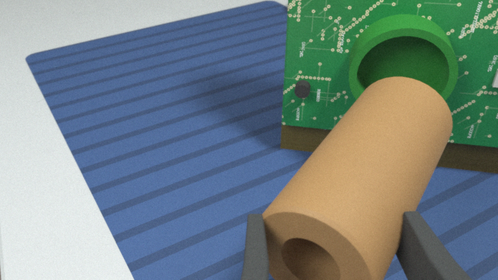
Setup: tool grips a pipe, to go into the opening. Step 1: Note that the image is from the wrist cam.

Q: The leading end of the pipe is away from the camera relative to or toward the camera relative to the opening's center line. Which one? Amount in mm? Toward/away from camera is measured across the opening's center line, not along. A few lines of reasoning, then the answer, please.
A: Tip at (401, 119), opening at (401, 76)
Gap along the axis ≈ 42.5 mm
Pushed straight in, it lands at (394, 67)
Its miss has a component of 10.4 px toward the camera
Scale that way ≈ 2.01 px/mm
Offset = 10.4 / 2.01 = 5.2 mm
Answer: toward, 5.2 mm
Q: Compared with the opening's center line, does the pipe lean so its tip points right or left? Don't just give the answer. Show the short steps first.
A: Tip at (401, 119)
50 mm back along its center line: (351, 198)
If it were straight, that would be at (415, 214)
The difference has a component of 61.0 px left
At about 3.61 px/mm, that's 61.0 / 3.61 = 16.9 mm
Its rear end leans asin(16.9 / 50) = 20° that way, so its tip points right
Answer: right
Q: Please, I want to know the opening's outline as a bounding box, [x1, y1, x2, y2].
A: [356, 36, 449, 113]
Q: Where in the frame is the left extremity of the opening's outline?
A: (357, 84)
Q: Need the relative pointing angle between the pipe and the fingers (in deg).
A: 35 degrees
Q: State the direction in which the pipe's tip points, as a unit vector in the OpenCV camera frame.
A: [0.56, -0.48, 0.68]
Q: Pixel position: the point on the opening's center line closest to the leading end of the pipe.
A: (410, 130)
